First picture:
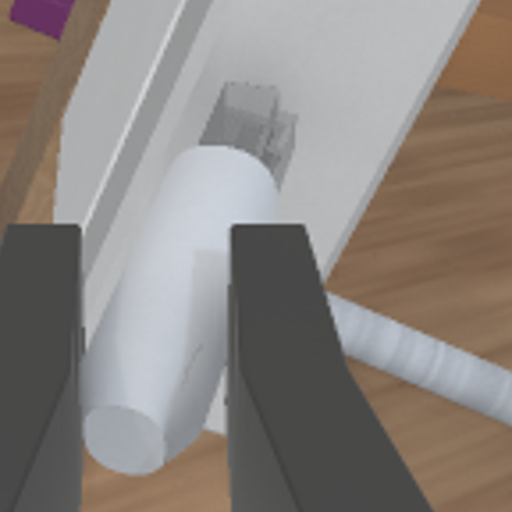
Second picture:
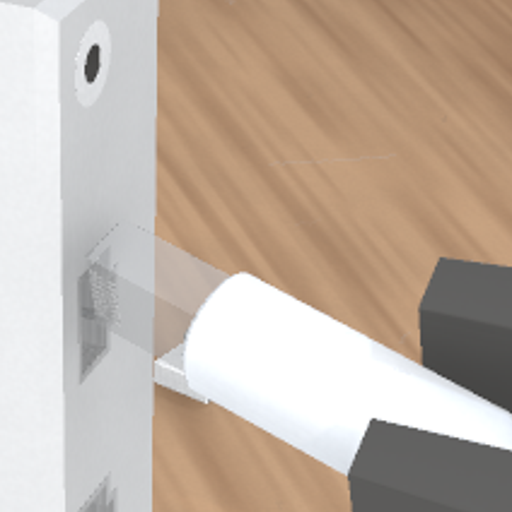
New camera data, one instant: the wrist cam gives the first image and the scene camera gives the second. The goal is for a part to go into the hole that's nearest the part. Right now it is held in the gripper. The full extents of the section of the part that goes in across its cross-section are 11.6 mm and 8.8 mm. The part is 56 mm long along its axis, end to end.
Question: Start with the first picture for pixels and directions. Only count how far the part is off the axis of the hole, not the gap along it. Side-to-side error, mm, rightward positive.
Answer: 2.8 mm
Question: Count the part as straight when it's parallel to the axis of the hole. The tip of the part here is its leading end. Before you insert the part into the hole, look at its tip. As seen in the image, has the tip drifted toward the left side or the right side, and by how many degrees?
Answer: The right side, 16 degrees
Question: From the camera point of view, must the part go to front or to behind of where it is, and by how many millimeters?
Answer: To behind, 5.8 mm
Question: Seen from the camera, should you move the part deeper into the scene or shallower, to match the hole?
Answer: Deeper
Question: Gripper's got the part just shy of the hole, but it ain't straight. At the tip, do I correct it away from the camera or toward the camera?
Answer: Away
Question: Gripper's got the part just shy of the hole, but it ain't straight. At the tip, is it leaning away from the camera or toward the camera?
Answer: Toward
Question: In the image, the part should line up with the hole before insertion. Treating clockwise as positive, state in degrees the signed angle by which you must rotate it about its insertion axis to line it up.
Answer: +21°
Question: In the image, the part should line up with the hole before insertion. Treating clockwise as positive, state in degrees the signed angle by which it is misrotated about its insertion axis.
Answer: -21°
